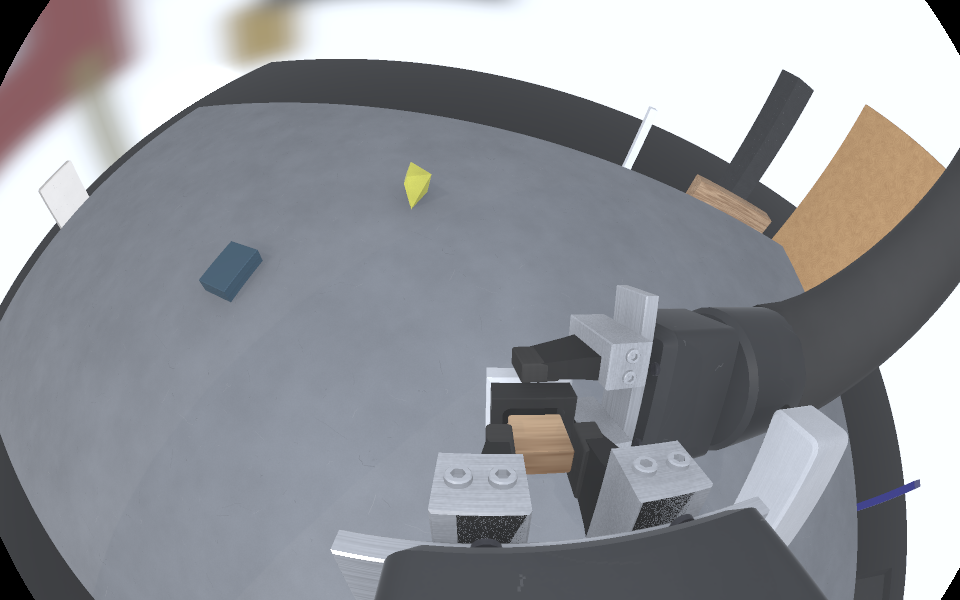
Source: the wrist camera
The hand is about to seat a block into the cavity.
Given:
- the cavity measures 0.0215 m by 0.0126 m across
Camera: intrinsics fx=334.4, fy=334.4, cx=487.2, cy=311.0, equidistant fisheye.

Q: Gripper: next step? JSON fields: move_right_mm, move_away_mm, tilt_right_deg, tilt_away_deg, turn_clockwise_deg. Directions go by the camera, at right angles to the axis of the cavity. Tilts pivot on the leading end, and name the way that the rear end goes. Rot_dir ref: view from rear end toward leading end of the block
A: {"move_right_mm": 0.0, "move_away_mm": 0.0, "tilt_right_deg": 0, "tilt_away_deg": 0, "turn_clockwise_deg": 0}

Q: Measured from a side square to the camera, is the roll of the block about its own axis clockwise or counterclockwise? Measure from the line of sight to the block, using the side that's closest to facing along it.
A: Clockwise

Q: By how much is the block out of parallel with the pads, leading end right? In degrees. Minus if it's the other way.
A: 0
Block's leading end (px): [533, 425]
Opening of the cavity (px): [533, 423]
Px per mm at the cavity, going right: 2.9
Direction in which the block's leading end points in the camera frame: [-0.01, -0.23, 0.97]
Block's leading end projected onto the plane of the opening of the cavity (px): [533, 423]
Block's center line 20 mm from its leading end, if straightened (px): [542, 462]
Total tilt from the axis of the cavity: 0°
